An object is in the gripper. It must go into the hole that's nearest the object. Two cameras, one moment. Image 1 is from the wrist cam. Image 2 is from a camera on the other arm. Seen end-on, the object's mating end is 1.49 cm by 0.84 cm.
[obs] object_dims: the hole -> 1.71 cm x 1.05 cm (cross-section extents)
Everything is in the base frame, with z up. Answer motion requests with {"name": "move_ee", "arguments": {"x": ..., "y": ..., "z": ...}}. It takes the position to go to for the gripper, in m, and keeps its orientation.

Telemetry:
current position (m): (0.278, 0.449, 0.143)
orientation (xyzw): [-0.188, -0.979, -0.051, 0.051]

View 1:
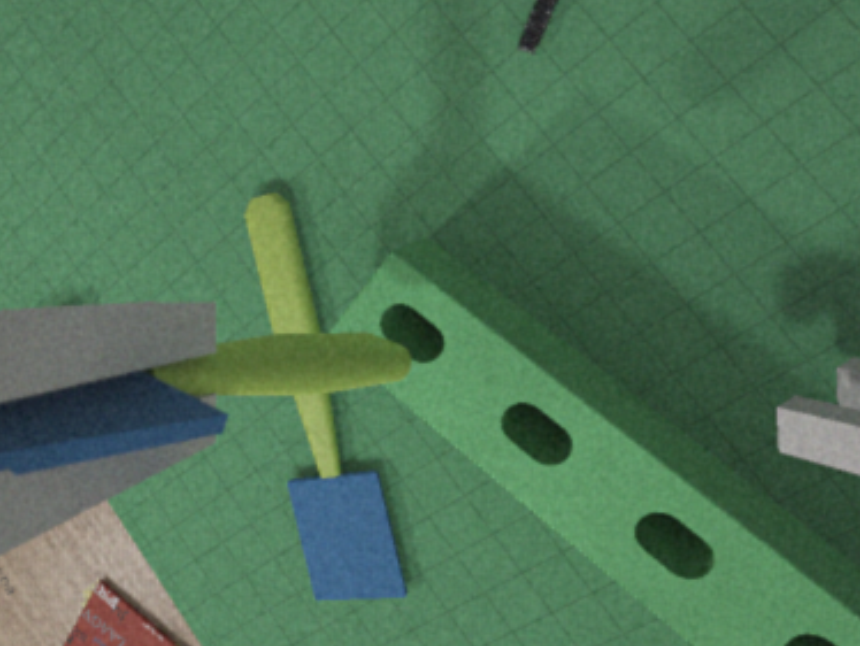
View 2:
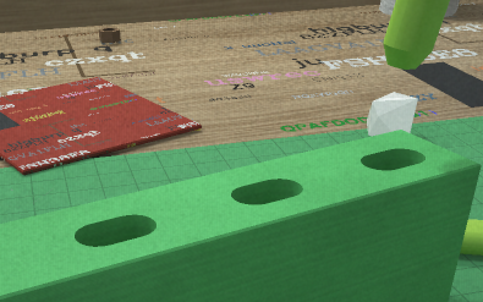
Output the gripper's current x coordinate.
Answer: 0.278
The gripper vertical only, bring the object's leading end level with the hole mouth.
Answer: {"name": "move_ee", "arguments": {"x": 0.278, "y": 0.449, "z": 0.122}}
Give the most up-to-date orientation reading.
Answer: [-0.188, -0.979, -0.051, 0.051]
